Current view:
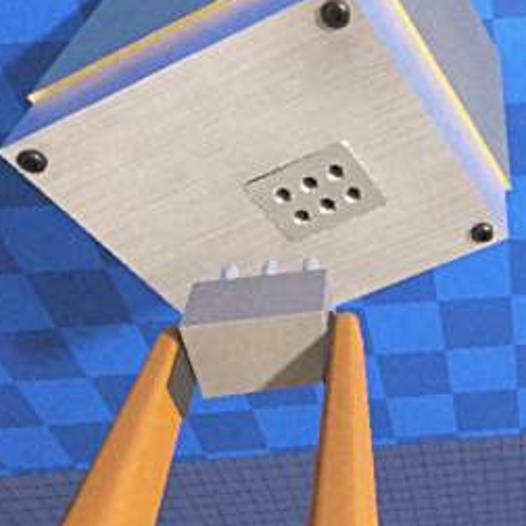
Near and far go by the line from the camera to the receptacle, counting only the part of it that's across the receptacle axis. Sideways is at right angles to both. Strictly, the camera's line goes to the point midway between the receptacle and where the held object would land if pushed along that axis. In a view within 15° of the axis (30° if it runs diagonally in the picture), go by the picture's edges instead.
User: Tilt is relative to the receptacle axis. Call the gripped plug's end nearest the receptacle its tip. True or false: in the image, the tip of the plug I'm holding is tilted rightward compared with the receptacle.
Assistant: False
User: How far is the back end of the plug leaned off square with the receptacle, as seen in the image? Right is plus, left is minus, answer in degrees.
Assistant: 2.1°
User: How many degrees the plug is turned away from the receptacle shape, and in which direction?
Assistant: 24.3° clockwise
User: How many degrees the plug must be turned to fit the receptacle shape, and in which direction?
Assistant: 24.3° counterclockwise
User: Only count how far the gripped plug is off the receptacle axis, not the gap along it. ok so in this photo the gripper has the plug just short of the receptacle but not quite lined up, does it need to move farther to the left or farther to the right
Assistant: farther to the right
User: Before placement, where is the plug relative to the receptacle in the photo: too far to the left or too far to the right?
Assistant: It's too far to the left.
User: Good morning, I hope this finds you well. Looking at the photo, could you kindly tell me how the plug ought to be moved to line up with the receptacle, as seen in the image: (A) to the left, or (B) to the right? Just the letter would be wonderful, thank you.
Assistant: B
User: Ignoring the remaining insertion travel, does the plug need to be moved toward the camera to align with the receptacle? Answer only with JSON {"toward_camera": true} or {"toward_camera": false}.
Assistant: {"toward_camera": false}
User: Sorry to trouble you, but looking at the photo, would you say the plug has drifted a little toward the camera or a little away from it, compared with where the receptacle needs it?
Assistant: toward
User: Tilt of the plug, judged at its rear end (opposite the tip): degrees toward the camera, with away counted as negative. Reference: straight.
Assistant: 10.3°
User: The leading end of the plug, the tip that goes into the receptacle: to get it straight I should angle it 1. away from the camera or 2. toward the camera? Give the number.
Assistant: 2
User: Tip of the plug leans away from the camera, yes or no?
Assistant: Yes
